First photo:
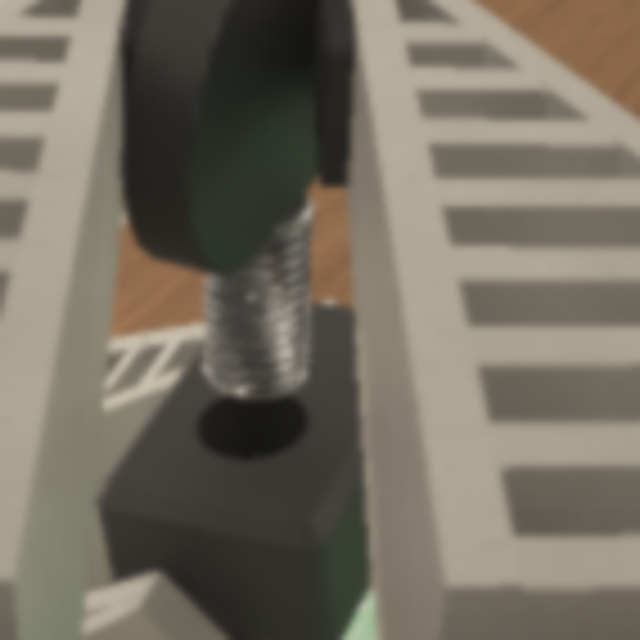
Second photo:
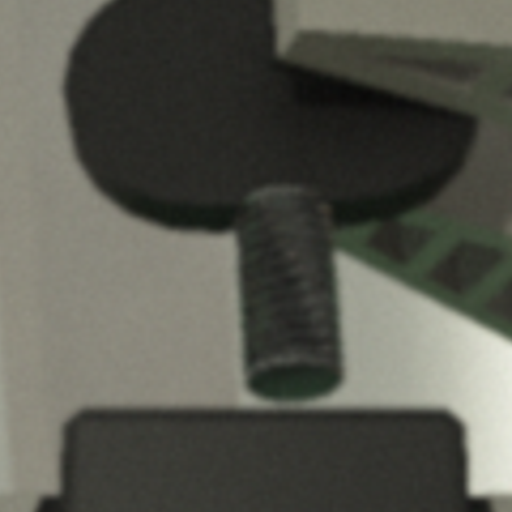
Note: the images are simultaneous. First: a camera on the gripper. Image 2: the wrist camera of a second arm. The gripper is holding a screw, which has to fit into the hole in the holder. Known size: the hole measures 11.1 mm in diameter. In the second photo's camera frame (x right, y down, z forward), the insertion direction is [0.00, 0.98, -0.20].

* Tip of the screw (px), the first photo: (255, 370)
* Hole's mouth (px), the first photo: (252, 423)
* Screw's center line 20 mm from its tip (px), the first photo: (259, 192)
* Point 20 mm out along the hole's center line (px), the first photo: (229, 253)
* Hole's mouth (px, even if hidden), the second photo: (309, 438)
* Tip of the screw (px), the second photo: (294, 383)
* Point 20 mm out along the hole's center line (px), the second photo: (307, 242)
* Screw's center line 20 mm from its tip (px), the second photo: (281, 202)
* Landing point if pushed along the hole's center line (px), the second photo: (295, 440)
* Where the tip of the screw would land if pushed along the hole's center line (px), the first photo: (261, 415)

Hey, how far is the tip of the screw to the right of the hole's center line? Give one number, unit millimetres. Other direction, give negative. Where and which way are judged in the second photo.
-1

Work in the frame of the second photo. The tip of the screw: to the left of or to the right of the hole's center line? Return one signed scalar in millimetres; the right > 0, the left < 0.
-1

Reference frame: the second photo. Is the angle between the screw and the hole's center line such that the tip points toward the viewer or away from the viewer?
Toward

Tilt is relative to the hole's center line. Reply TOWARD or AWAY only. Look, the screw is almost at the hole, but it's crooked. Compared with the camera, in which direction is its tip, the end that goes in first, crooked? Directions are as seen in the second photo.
TOWARD
